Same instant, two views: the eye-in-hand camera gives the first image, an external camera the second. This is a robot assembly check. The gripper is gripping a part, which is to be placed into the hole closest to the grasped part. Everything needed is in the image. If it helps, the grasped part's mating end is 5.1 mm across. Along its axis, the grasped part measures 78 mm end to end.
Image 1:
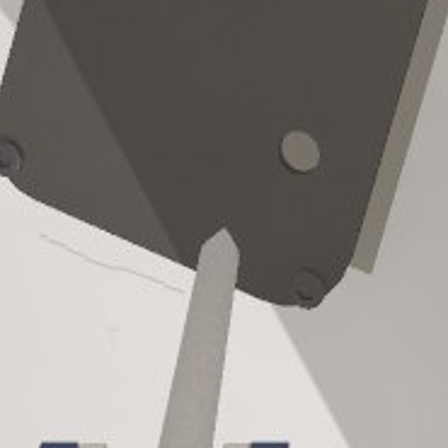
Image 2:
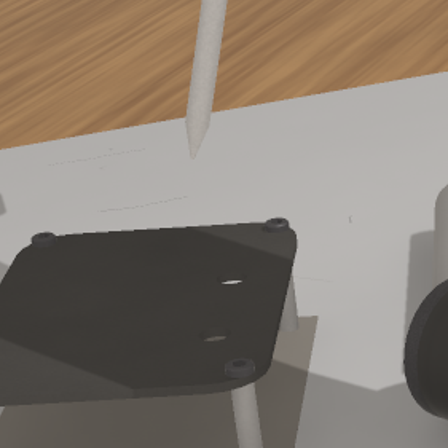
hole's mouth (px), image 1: x=298, y=153
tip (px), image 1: x=224, y=231
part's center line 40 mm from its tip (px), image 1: x=194, y=396
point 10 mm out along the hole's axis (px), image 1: x=281, y=172
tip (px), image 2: x=192, y=158
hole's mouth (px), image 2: x=214, y=334
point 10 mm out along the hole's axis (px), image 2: x=208, y=292
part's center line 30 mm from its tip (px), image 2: x=212, y=17
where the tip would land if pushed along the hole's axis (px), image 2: x=217, y=330
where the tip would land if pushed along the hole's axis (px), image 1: x=303, y=142

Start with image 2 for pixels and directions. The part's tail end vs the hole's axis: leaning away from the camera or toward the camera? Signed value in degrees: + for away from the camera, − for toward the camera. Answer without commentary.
0.3

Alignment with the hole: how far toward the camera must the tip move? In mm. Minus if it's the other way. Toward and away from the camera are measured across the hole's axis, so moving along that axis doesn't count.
1.9

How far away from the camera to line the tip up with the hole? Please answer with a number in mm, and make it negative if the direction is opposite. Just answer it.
-1.9

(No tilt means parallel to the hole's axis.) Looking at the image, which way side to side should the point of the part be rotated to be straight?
Right

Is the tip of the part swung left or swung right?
It's swung left.

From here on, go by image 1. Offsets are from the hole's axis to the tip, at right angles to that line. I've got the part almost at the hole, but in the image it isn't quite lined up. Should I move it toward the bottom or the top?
bottom
